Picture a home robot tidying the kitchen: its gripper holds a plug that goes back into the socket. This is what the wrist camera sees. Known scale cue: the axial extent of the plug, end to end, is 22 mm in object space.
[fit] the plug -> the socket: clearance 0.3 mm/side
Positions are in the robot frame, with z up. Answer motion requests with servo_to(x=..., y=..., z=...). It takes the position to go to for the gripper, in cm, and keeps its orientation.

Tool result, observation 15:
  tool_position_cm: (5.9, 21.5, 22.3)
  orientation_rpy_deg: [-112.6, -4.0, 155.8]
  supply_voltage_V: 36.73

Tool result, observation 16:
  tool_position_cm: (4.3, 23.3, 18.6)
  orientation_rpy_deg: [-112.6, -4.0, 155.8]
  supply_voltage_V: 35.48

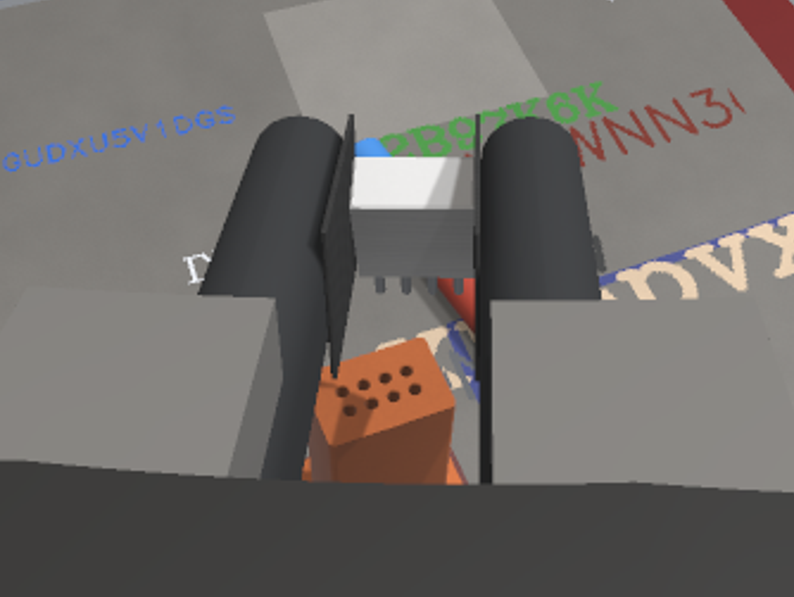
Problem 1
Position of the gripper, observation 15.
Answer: (5.9, 21.5, 22.3)
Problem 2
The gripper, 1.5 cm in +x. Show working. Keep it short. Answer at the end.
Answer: Now at (4.3, 23.3, 18.6)
Move by (1.5, 0.0, 0.0)
x: 4.3 + 1.5 = 5.8
y: 23.3 + 0.0 = 23.3
z: 18.6 + 0.0 = 18.6
So: servo_to(x=5.8, y=23.3, z=18.6)
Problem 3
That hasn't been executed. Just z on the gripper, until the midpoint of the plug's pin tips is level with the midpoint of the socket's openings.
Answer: servo_to(x=4.3, y=23.3, z=15.9)
